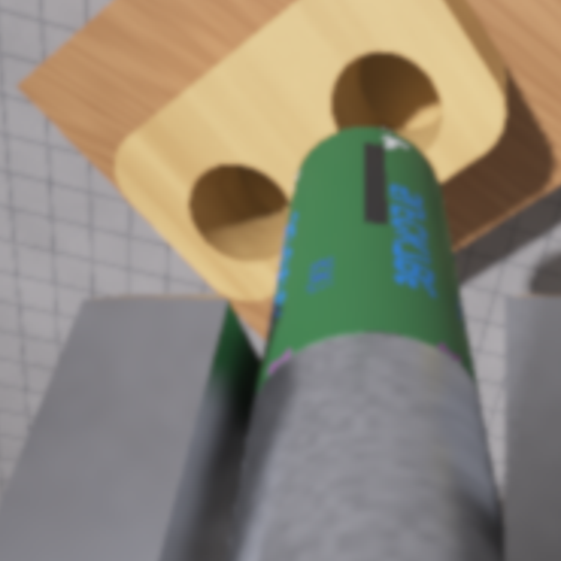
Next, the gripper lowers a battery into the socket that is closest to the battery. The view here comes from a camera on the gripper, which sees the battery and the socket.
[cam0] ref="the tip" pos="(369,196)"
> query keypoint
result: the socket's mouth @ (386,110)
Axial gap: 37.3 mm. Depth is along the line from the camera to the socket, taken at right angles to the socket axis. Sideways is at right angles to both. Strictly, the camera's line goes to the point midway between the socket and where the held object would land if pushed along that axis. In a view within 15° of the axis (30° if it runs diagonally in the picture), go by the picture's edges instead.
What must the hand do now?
Swing the battery's tail end 11.4° to the left, pivoting on its tip. Move the battery 3.9 mm to the left. Then guide it straight in.
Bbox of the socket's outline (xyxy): [330, 50, 442, 165]
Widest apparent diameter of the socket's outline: 119 px
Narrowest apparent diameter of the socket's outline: 108 px
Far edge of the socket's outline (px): (360,156)
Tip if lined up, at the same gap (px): (342,177)
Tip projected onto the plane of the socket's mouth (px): (405,125)
